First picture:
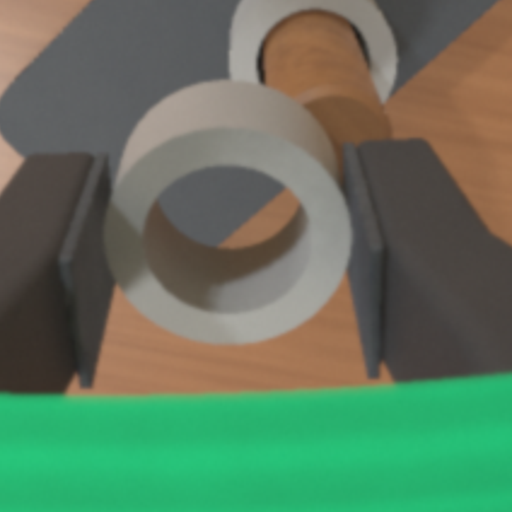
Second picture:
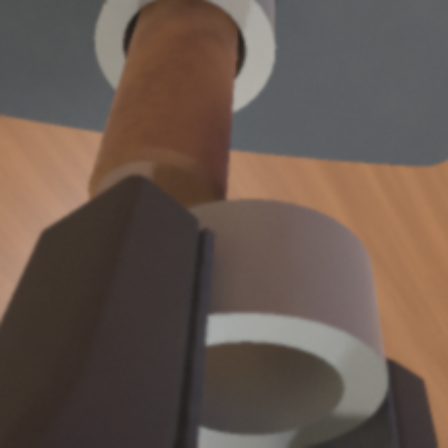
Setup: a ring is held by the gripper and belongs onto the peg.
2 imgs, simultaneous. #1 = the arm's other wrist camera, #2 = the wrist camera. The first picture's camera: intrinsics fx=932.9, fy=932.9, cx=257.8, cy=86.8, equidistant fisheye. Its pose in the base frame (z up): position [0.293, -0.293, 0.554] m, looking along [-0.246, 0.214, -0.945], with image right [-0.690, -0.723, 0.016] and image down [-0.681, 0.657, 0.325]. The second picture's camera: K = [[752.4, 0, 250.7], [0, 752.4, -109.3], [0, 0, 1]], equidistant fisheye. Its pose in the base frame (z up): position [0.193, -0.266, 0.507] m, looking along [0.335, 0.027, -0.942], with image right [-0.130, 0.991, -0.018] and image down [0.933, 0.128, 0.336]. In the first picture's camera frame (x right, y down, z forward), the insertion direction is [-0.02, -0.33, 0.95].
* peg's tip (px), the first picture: [332, 145]
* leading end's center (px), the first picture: [229, 182]
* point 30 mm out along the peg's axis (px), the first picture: [360, 264]
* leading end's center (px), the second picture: [252, 280]
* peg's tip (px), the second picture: [155, 206]
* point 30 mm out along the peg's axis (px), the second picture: [115, 440]
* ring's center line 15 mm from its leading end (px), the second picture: [250, 389]
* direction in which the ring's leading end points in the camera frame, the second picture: [0.02, -0.34, 0.94]
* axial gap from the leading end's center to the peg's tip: 3.7 mm
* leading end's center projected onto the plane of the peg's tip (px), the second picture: [253, 257]
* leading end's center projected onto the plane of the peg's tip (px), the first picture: [229, 170]
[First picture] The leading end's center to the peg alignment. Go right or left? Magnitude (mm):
right, 13.3 mm
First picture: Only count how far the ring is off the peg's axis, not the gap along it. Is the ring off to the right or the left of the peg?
It's off to the left.
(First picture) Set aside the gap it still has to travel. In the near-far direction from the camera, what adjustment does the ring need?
Move it nearer the camera.
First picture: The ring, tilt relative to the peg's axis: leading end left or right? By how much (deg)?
0.0°
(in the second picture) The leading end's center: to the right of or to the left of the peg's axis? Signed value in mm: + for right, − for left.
11.5
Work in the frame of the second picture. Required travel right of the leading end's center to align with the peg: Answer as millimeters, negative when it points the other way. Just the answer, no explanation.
-11.5
